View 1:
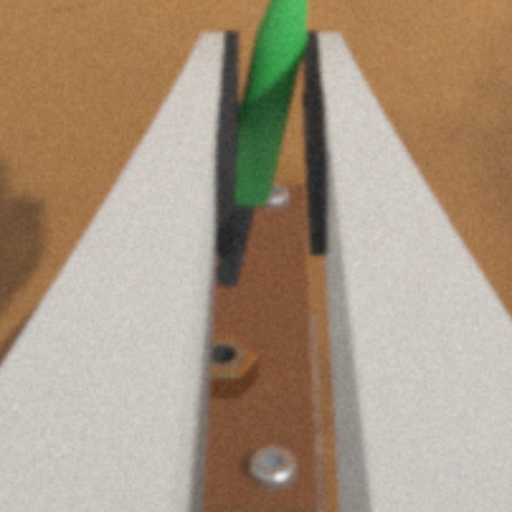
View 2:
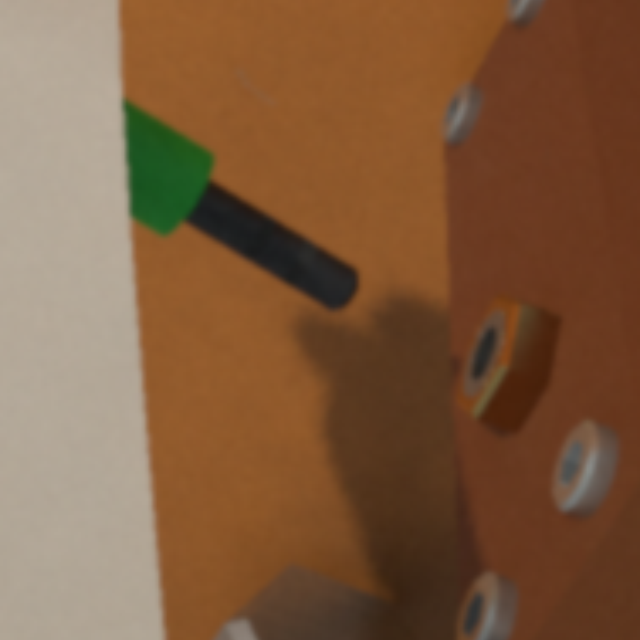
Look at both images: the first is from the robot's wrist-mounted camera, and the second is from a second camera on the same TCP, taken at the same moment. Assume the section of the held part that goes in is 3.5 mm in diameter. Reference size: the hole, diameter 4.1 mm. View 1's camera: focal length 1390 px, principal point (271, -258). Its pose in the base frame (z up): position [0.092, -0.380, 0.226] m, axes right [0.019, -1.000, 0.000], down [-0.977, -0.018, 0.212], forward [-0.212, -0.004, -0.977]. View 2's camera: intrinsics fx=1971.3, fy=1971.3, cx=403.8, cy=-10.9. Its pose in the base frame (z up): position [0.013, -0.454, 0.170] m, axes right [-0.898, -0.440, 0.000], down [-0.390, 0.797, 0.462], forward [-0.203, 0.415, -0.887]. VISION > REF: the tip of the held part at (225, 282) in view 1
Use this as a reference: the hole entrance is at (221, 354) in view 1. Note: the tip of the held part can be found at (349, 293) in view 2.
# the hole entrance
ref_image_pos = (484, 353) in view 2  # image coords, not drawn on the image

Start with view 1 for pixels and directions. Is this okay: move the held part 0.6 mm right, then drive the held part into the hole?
No. That move goes the wrong way. Swing the held part's rear end 12° left, pivoting on its tip. Move the held part 0.6 mm left. Then guide it straight in.

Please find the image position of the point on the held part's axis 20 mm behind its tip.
(255, 152)

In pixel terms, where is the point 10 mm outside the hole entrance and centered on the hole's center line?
(221, 290)

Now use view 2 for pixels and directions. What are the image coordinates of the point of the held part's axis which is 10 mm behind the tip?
(234, 223)

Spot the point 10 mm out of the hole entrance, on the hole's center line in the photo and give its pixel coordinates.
(359, 306)

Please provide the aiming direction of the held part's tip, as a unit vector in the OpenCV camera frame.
[0.80, 0.53, 0.27]

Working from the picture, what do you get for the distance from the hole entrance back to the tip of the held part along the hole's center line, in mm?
11.1

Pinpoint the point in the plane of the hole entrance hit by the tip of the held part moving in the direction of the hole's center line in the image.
(488, 345)

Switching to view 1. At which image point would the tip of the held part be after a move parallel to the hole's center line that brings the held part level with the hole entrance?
(226, 353)
